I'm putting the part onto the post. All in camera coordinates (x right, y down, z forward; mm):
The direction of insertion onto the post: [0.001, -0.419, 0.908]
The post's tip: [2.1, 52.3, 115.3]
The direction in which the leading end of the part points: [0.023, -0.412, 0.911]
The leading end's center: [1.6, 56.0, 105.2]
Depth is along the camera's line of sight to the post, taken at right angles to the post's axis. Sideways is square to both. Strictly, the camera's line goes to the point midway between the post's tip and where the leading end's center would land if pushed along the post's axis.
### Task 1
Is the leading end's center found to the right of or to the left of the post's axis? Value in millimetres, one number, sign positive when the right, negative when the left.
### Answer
0
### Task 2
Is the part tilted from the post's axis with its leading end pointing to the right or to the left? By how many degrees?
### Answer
1° right
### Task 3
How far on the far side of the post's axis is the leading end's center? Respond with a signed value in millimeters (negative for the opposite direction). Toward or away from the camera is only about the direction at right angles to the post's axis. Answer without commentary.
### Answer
-1
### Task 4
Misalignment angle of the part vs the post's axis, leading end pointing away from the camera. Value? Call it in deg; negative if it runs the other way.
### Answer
0
